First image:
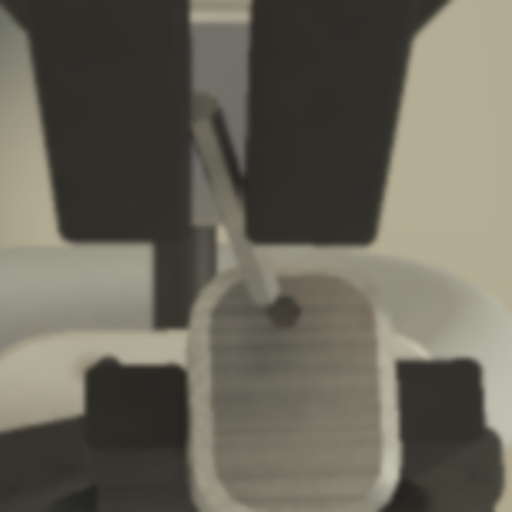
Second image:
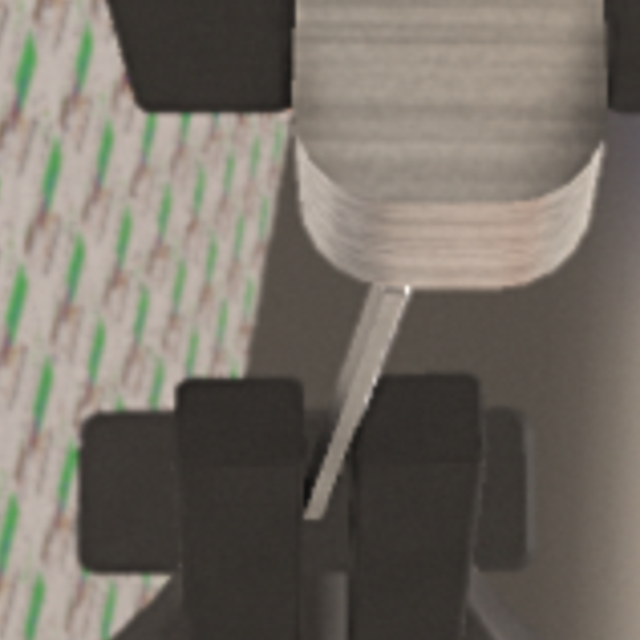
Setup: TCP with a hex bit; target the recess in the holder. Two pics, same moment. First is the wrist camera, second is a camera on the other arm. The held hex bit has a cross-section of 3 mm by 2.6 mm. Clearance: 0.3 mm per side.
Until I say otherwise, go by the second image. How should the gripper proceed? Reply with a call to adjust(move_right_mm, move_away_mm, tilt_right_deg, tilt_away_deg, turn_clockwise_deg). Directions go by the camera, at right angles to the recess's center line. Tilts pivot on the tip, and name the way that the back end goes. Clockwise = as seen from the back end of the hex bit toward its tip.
adjust(2.7, 0.1, 10, 9, -2)

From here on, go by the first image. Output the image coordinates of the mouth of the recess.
[283, 311]

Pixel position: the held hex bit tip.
[264, 291]

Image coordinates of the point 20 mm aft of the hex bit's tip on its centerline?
[236, 210]

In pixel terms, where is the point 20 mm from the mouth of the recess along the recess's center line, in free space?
[302, 268]

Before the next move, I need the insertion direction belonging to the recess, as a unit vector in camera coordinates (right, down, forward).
[-0.04, 0.26, 0.96]

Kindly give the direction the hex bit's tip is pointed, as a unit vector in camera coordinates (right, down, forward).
[0.14, 0.40, 0.91]

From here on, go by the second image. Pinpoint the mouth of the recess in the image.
[432, 224]

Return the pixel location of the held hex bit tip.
[394, 278]

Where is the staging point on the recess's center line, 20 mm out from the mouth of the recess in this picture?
[428, 326]

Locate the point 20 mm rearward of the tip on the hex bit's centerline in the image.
[349, 401]

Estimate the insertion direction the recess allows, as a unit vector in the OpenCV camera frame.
[0.02, -0.47, -0.88]

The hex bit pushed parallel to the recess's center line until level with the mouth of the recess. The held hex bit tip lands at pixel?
[394, 225]

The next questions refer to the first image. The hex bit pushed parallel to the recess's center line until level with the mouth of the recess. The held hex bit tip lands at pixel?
[257, 311]
